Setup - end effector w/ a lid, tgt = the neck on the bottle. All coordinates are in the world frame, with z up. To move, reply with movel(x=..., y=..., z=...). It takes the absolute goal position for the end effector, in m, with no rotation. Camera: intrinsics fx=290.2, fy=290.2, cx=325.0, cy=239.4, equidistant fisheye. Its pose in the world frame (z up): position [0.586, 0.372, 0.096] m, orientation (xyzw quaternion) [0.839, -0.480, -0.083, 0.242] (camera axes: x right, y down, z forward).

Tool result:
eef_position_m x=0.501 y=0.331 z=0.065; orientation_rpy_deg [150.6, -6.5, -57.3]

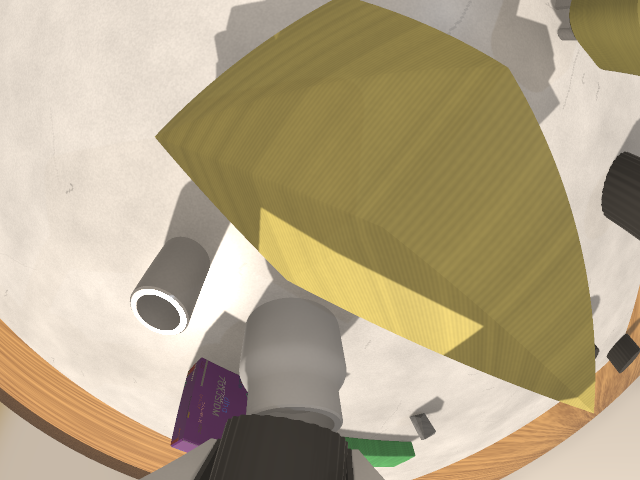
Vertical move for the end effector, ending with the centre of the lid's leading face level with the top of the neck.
movel(x=0.501, y=0.331, z=0.061)
